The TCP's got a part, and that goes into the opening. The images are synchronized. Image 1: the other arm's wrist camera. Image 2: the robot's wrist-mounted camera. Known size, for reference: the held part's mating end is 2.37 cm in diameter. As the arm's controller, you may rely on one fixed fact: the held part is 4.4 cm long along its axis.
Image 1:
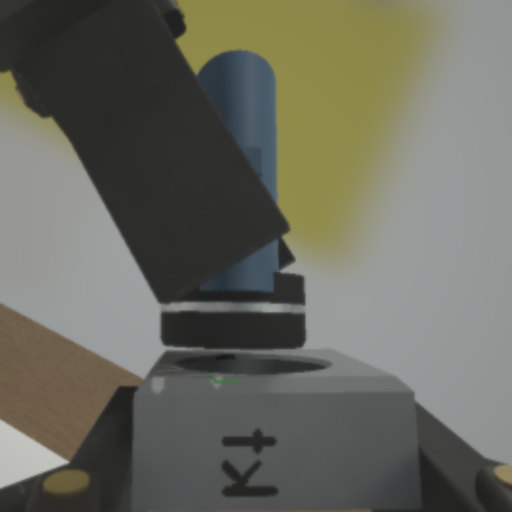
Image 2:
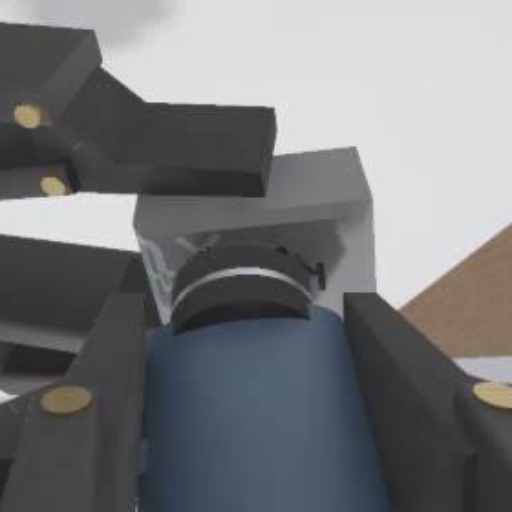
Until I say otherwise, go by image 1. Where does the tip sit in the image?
x=232, y=346

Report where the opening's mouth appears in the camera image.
x=252, y=362

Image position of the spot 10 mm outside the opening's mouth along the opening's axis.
x=251, y=300

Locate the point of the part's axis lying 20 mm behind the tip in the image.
x=233, y=224

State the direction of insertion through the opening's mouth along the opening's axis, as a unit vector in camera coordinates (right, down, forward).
[0.00, 0.99, -0.17]

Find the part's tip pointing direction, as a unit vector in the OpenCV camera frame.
[-0.01, 0.97, -0.22]

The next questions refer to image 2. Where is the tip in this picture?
x=240, y=291

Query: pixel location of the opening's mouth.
x=244, y=292

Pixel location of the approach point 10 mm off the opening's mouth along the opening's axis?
x=246, y=342

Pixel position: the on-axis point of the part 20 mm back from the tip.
x=251, y=408

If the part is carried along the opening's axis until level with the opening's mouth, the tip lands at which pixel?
x=240, y=279

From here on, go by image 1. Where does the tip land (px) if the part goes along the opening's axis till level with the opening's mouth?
x=232, y=363

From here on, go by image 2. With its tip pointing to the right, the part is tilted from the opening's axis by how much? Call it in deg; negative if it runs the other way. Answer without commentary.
-3

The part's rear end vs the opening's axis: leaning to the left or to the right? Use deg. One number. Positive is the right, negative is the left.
3

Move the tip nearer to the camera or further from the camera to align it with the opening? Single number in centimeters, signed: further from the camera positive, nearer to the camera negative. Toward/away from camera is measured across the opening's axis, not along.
0.32

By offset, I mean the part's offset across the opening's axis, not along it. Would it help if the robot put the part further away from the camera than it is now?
Yes

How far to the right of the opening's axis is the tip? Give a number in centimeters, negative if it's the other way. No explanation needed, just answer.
-0.08

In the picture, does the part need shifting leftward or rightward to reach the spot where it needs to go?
It needs shifting rightward.
